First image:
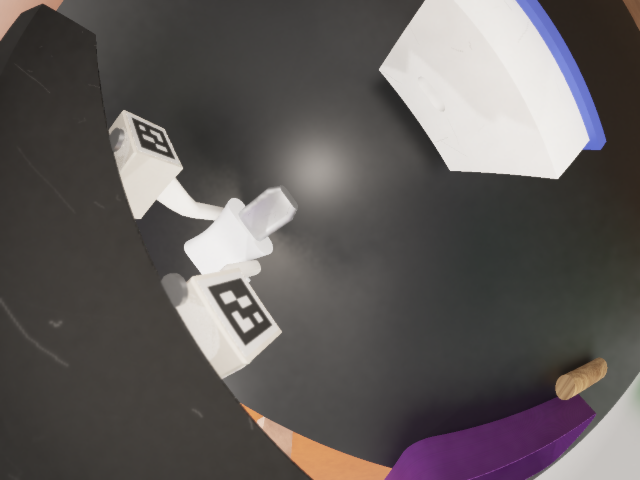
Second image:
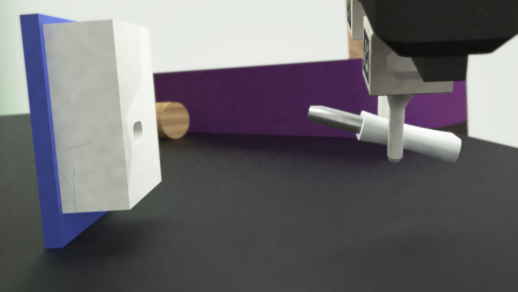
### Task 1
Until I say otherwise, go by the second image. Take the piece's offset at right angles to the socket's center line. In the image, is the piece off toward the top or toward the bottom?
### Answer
Top
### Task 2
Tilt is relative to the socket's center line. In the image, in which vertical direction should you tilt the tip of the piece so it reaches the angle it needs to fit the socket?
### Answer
Down
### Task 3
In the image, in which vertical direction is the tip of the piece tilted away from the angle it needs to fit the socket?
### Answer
Up
